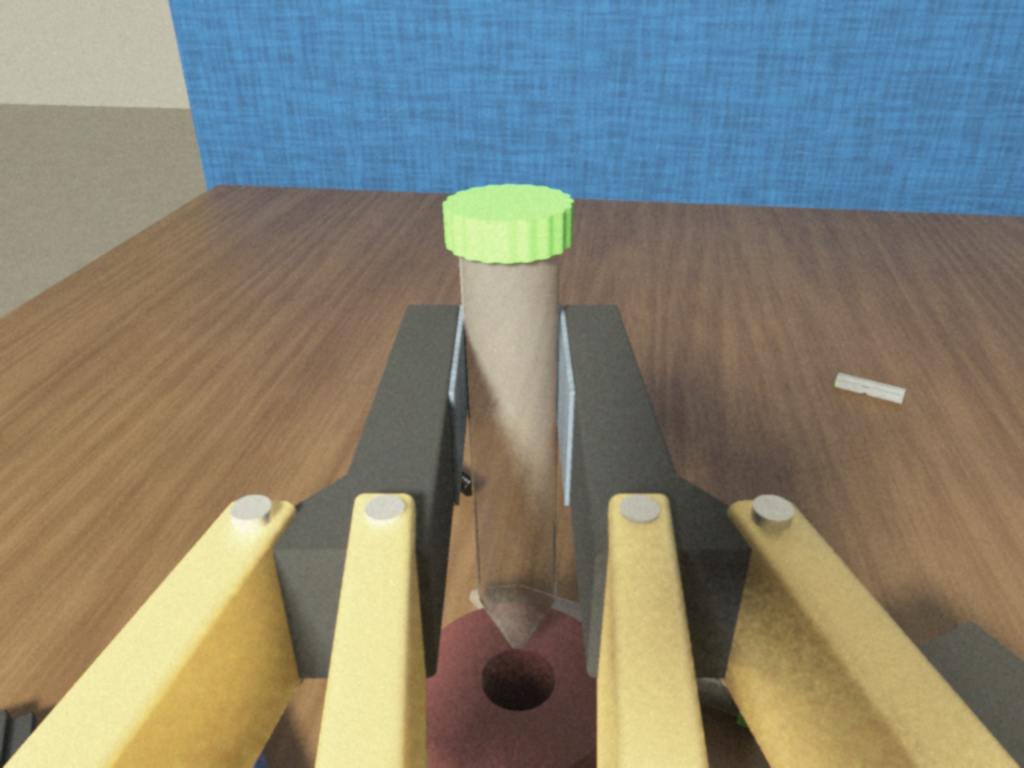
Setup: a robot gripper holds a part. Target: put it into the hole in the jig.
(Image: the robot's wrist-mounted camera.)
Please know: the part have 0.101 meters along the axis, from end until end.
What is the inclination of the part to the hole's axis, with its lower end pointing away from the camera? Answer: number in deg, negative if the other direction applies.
-1

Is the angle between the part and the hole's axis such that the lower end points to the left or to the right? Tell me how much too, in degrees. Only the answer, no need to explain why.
Right, 1°

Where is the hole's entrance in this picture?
[518, 678]

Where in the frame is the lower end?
[518, 641]

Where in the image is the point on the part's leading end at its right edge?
[527, 641]

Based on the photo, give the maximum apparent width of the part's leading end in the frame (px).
19 px

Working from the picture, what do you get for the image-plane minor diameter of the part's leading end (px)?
14 px

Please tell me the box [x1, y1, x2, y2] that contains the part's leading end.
[509, 633, 527, 648]

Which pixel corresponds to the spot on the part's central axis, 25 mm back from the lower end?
[516, 556]

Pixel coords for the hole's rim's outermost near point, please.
[518, 711]

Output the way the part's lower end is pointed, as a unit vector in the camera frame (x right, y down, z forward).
[0.02, 0.87, 0.49]

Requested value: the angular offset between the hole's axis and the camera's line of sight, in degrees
39°

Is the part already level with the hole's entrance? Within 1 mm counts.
No

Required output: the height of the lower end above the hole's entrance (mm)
12.7 mm

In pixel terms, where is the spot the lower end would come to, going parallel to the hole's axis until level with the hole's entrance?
[518, 678]
